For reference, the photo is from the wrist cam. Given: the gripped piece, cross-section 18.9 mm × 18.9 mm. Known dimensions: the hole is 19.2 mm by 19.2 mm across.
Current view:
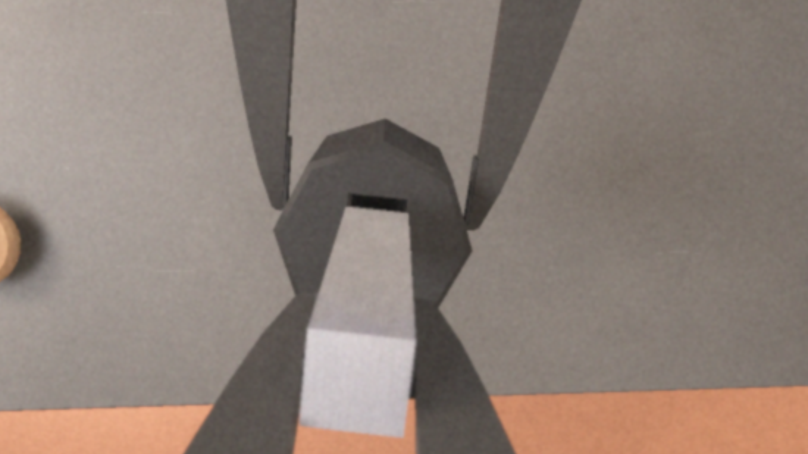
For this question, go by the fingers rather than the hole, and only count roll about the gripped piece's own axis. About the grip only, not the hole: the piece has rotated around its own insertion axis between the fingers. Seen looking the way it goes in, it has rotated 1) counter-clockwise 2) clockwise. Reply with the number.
2

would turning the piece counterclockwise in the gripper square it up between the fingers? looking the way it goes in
yes

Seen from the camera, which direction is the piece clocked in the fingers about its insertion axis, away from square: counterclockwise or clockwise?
clockwise
